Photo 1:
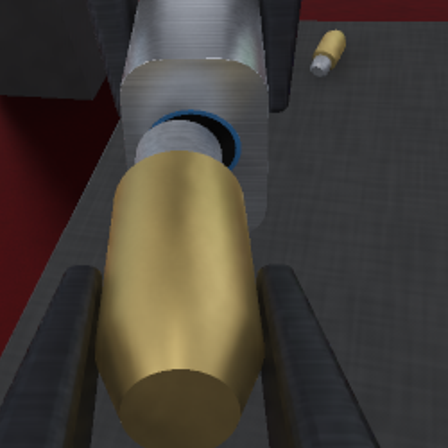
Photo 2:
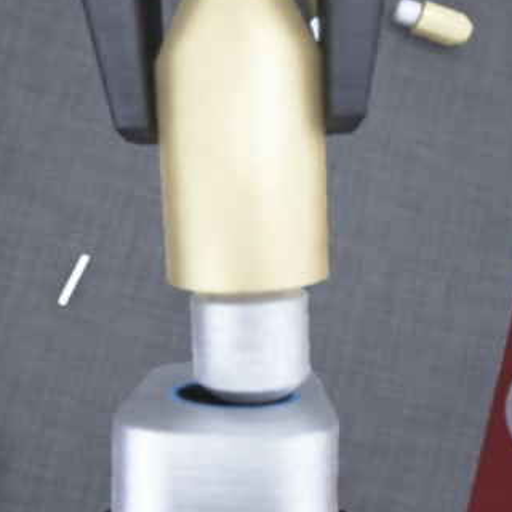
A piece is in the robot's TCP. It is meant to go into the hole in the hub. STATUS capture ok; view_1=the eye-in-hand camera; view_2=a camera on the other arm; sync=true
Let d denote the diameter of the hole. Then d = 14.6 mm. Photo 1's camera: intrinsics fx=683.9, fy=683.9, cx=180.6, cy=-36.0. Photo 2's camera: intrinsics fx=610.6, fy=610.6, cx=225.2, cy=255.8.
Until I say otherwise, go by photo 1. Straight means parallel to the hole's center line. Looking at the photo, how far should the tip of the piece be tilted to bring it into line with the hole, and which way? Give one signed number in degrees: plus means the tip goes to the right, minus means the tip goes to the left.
3°
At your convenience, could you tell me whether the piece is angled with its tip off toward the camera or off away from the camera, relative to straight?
Away
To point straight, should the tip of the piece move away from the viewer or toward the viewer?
toward
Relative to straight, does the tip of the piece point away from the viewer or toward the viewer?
away
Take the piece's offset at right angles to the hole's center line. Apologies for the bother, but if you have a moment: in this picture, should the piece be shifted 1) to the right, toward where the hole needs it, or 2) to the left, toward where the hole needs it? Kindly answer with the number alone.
1
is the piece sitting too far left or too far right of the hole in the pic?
too far left
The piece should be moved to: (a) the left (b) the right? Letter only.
b
